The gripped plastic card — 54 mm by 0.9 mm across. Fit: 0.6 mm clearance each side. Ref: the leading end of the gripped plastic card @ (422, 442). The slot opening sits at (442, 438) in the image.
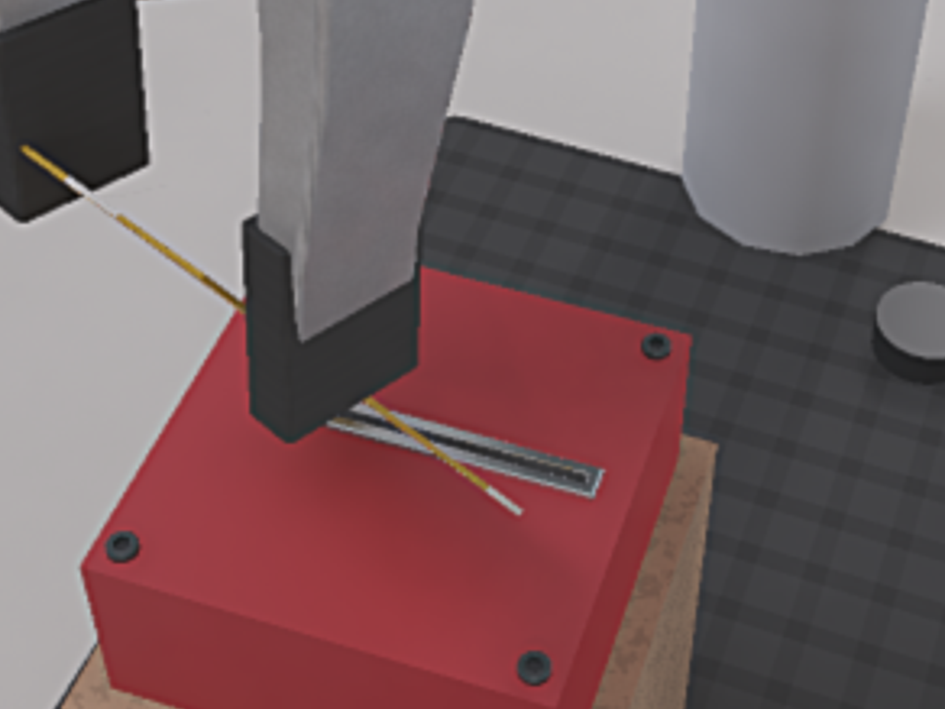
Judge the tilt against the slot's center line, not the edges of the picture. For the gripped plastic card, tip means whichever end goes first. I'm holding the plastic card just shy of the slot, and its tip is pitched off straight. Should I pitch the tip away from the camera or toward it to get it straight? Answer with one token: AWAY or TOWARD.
TOWARD
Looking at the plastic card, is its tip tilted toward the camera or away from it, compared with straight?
away
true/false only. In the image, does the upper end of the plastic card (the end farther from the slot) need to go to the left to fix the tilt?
false
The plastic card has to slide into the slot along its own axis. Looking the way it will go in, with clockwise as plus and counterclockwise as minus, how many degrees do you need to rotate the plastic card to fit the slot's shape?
-27°
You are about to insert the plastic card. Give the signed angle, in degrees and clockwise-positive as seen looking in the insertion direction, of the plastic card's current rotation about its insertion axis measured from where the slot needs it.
+27°
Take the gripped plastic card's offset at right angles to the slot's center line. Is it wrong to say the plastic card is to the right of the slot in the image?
Yes
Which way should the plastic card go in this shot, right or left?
It should go right.
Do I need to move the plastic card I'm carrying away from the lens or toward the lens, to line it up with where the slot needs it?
I need to move it away from the lens.
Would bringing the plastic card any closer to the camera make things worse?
Yes
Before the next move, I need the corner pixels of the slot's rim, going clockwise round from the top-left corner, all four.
(305, 396), (587, 473), (583, 482), (300, 405)
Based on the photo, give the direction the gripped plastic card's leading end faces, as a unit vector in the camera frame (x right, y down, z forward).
[0.47, 0.51, 0.72]
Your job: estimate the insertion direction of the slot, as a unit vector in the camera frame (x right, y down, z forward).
[-0.04, 0.73, 0.68]
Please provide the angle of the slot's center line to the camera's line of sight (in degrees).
38
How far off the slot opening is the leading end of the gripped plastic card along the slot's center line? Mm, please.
8.6 mm
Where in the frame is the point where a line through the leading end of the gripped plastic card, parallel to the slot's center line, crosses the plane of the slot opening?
(424, 472)
